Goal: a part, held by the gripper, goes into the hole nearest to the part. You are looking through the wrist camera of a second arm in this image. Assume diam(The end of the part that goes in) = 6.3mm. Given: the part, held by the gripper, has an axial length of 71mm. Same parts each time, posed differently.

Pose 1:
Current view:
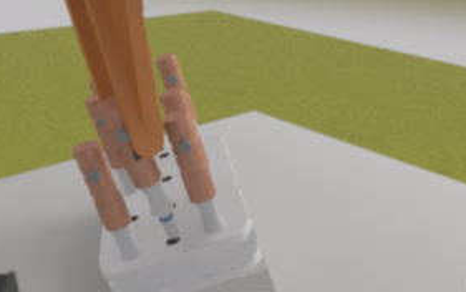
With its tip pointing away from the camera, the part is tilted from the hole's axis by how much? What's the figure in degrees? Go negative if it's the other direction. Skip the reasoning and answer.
9.7

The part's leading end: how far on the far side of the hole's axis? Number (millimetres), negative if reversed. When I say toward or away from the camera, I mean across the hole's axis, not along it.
1.8
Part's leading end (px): [174, 234]
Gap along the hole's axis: 1.8 mm

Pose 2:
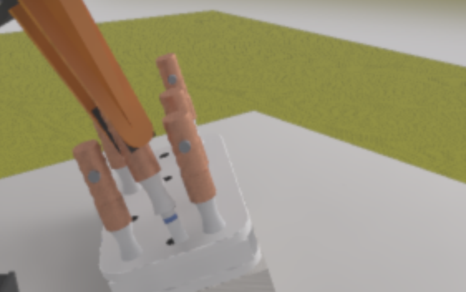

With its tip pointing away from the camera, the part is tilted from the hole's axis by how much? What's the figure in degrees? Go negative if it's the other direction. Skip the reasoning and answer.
-11.7

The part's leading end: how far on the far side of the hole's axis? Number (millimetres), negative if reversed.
-7.6
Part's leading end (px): [181, 240]
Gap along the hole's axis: 2.7 mm

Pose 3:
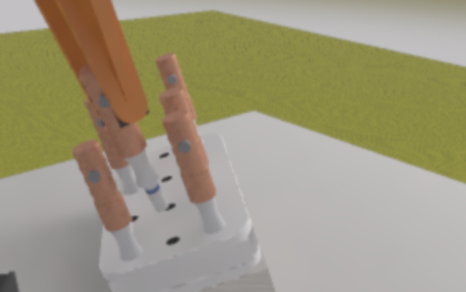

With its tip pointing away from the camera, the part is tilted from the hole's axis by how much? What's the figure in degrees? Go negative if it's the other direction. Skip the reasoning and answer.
9.0

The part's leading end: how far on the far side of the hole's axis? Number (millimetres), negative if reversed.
1.5
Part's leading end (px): [161, 207]
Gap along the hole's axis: 16.7 mm

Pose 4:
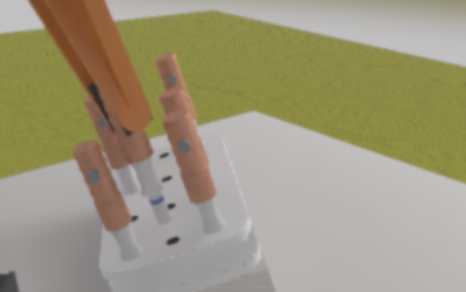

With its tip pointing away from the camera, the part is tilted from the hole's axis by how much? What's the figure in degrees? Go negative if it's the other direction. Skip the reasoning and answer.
0.0

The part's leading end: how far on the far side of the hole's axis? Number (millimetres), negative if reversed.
0.0
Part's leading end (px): [165, 220]
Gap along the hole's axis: 10.7 mm

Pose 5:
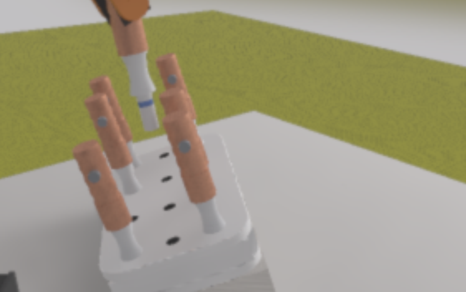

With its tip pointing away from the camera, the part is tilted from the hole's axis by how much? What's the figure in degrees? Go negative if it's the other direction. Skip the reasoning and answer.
-3.1

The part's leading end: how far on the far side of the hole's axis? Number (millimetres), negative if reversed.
4.5
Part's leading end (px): [151, 128]
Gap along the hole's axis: 51.0 mm

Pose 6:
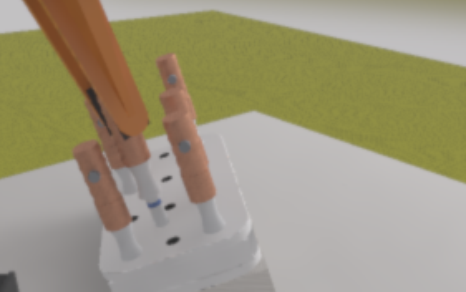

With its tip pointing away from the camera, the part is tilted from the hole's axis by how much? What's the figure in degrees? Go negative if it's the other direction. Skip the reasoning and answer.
0.0

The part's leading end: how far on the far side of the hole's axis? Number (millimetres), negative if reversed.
2.0
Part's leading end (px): [162, 223]
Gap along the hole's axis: 8.9 mm

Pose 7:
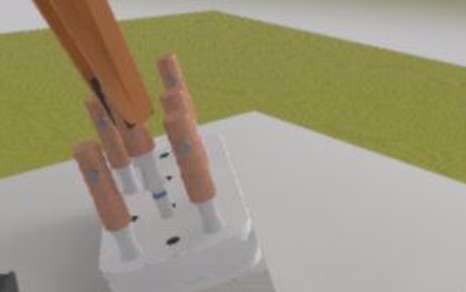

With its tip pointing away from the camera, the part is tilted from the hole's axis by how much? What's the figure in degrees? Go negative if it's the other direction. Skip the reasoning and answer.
-2.0

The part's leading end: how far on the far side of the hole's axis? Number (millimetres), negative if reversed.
0.9
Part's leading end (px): [168, 215]
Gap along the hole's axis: 12.1 mm
